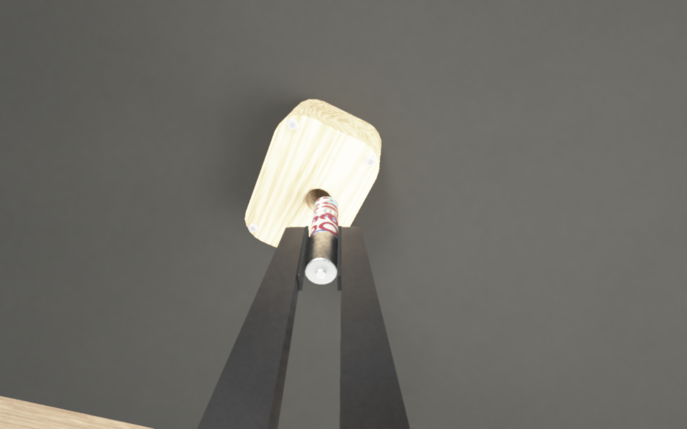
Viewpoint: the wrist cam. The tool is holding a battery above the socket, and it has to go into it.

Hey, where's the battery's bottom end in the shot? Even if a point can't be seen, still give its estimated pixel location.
(326, 207)
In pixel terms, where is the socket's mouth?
(318, 201)
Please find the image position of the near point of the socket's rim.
(322, 190)
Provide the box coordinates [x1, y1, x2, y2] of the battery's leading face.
[314, 196, 338, 217]
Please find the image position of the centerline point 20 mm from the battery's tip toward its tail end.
(324, 232)
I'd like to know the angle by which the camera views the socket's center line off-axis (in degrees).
29°
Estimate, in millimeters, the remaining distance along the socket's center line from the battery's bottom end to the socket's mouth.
5 mm
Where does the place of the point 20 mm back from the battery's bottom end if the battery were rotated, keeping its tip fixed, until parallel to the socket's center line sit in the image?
(318, 232)
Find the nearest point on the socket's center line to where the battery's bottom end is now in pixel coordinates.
(315, 207)
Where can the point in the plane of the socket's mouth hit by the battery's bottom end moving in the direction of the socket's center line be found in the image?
(328, 201)
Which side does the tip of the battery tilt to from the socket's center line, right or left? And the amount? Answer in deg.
Left, 7°
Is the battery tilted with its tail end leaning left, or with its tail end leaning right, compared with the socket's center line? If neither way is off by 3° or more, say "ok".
Right
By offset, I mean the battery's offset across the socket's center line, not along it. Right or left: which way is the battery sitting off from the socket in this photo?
right
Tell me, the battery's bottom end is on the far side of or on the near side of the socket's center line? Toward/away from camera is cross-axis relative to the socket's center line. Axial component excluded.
Near side
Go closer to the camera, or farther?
Farther.
